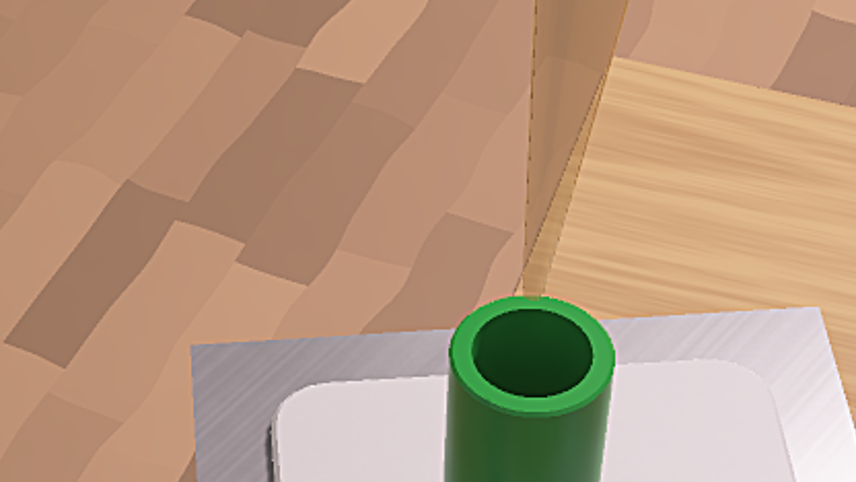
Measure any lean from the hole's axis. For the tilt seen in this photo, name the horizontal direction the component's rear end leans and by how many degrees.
Right, 3°

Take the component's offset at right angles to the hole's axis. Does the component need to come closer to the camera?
No.
